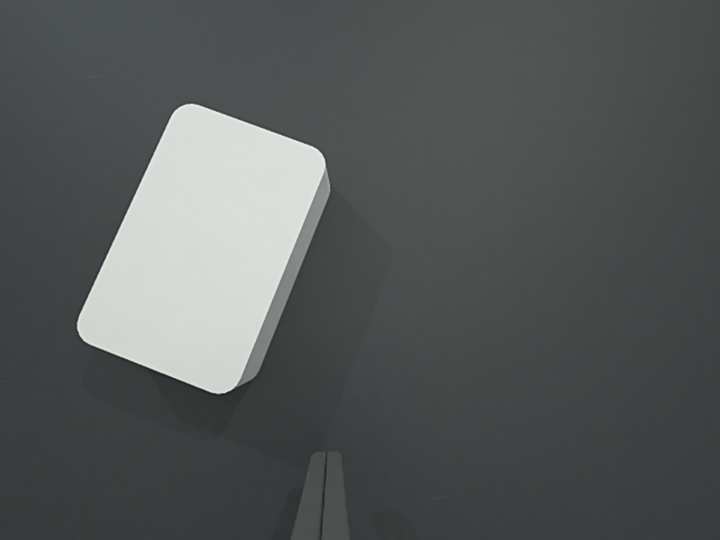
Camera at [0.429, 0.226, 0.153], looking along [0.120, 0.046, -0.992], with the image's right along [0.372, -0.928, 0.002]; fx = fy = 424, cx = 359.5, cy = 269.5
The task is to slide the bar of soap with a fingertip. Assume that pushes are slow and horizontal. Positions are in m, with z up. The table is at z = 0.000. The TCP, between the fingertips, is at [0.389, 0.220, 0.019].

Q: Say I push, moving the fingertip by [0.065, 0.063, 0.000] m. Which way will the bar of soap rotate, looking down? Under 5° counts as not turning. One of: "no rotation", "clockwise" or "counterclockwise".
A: counterclockwise

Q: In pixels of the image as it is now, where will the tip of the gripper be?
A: [225, 186]

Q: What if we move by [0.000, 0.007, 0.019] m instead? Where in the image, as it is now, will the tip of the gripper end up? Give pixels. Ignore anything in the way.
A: [295, 468]

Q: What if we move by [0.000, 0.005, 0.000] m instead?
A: [310, 449]
